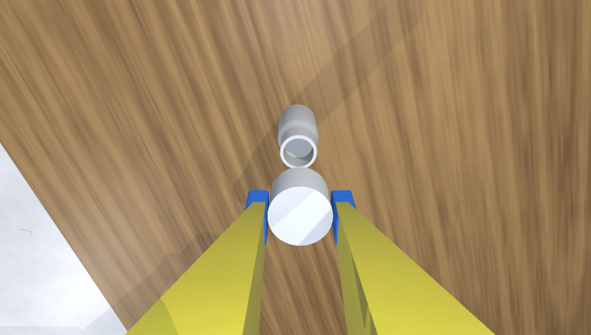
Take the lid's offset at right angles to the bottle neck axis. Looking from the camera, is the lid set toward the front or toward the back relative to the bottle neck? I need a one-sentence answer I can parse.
It is set toward the back.

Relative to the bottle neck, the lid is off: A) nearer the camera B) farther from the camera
B

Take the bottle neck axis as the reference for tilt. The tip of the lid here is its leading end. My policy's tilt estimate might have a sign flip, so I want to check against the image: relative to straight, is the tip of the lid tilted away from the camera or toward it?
The tip is tilted away from the camera.

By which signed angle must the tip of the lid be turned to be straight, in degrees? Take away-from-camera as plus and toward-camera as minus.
-5°

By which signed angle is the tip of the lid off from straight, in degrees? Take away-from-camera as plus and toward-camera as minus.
+5°
